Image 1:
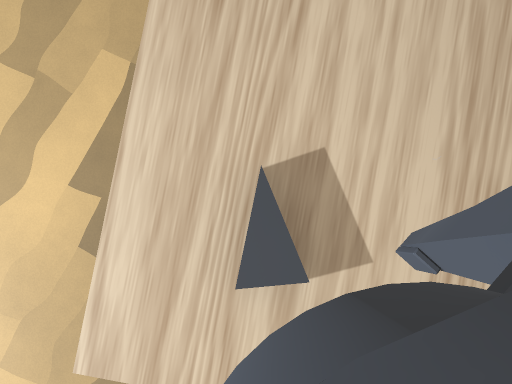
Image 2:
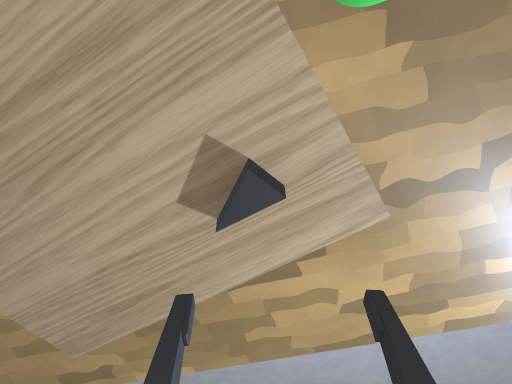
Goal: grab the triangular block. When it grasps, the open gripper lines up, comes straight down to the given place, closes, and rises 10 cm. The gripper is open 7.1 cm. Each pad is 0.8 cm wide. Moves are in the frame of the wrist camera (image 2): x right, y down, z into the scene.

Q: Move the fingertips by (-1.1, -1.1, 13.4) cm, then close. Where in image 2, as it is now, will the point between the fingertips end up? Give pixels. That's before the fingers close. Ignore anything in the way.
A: (255, 233)

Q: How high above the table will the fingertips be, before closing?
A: 0.9 cm

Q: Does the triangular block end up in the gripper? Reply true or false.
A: false

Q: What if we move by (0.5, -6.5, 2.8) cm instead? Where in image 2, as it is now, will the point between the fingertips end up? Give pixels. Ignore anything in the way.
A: (285, 150)

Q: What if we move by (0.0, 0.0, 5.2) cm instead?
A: (273, 270)
